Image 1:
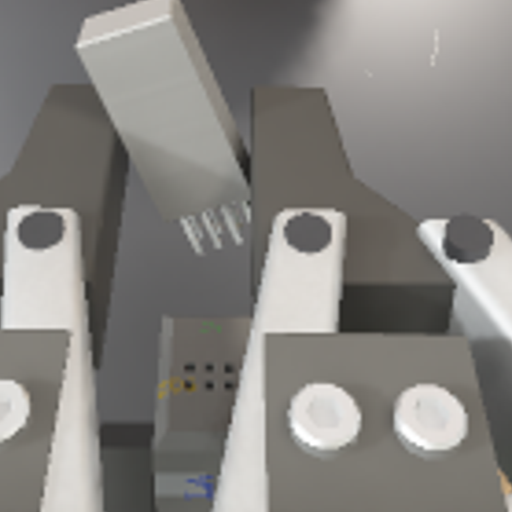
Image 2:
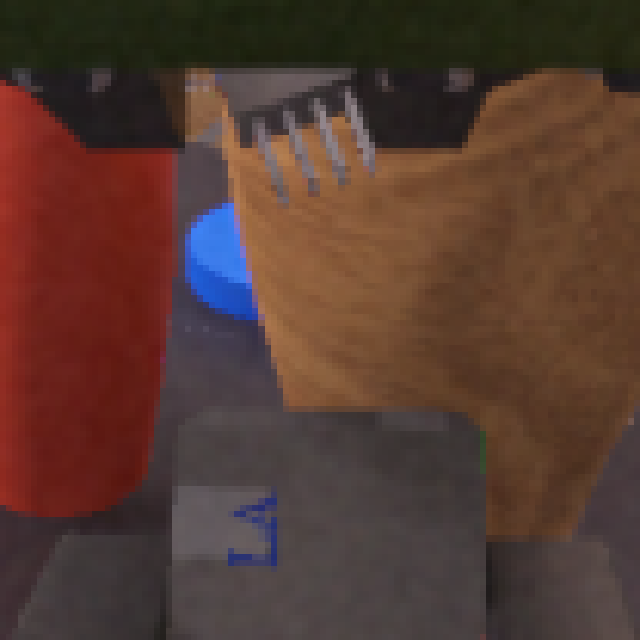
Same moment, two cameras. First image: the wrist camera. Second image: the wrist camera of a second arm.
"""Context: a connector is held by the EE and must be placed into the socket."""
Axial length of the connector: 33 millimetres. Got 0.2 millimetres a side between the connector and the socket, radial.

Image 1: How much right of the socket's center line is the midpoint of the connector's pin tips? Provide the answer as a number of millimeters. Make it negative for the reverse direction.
+1.3

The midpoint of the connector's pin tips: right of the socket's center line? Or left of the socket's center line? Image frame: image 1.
right

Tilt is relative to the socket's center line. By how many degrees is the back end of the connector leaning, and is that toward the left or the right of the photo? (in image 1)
21°, toward the left.

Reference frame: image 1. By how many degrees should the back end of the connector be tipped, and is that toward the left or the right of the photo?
21°, toward the right.

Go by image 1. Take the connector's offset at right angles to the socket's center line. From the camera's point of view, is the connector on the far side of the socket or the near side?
The far side

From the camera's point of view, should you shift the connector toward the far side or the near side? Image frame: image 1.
The near side

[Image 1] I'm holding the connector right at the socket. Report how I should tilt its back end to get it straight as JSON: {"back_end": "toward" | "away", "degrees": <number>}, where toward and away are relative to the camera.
{"back_end": "toward", "degrees": 5}

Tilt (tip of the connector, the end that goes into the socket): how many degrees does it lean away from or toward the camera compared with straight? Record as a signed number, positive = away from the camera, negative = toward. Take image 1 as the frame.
-5°
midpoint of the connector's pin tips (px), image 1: (229,235)
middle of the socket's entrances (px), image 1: (219,376)
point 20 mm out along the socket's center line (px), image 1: (219,266)
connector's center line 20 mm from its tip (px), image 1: (168,107)
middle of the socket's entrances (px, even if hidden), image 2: (303,430)
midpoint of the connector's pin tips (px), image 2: (328,181)
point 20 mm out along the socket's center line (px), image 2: (309,177)
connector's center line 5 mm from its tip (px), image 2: (308,129)
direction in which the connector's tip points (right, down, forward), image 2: [0.34, 0.87, -0.36]
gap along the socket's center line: 21.0 mm
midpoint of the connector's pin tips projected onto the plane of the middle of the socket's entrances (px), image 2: (322,439)
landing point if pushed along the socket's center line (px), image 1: (229,350)
